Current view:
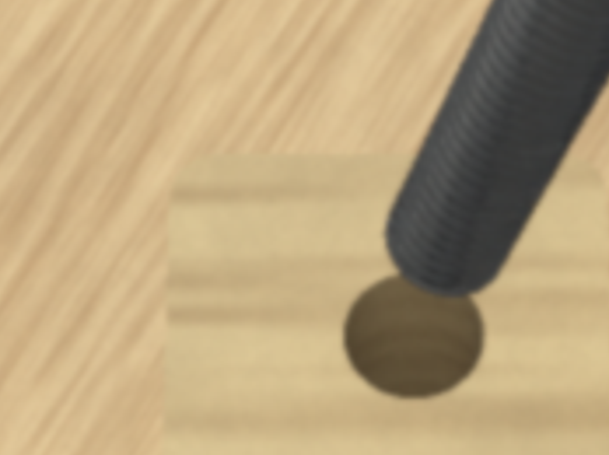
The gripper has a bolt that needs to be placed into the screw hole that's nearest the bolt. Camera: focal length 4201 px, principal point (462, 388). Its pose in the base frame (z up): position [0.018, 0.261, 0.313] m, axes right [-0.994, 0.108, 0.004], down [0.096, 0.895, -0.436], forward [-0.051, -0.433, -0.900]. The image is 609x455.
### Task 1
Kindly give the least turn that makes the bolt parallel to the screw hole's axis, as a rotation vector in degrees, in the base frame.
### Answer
[4, 13, 0]

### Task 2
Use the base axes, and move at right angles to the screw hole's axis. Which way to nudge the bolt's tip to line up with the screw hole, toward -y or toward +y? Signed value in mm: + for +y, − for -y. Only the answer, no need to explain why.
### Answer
1.7

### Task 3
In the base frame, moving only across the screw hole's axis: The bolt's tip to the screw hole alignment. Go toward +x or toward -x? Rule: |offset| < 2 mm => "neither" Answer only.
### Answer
+x

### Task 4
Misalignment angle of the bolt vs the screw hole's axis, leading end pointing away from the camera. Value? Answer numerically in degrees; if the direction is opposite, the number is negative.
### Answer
2

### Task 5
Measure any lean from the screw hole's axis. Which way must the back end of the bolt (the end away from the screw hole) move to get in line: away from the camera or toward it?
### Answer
Away from the camera

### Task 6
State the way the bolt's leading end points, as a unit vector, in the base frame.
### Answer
[0.22, -0.06, -0.97]

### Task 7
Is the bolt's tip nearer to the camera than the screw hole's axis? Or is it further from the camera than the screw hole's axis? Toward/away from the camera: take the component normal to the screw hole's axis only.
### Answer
further

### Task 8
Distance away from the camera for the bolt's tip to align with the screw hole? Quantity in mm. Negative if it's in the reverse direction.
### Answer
-2.0

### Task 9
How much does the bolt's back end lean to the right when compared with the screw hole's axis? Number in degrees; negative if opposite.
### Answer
13

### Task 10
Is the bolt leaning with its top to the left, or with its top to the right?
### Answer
Top to the right

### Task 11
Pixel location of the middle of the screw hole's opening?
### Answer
(414, 335)

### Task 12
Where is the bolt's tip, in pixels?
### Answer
(444, 241)

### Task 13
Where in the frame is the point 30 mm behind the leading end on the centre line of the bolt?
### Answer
(541, 58)

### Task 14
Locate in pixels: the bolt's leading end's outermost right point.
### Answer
(506, 247)

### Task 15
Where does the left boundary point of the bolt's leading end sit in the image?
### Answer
(383, 235)

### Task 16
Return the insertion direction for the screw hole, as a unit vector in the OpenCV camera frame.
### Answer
[0.00, 0.44, 0.90]

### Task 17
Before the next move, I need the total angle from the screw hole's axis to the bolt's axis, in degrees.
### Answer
13 degrees

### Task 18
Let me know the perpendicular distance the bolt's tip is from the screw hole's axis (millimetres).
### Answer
3.1 mm
